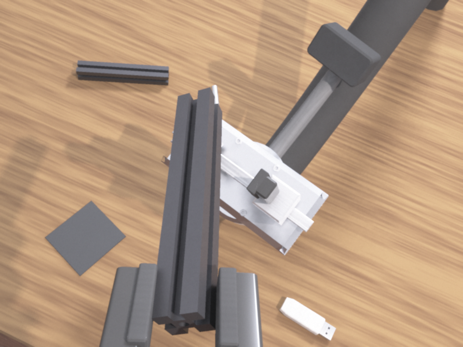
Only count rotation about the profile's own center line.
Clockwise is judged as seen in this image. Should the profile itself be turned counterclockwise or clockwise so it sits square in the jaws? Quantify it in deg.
Clockwise, 26°
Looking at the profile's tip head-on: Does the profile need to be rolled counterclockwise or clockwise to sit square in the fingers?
Counterclockwise
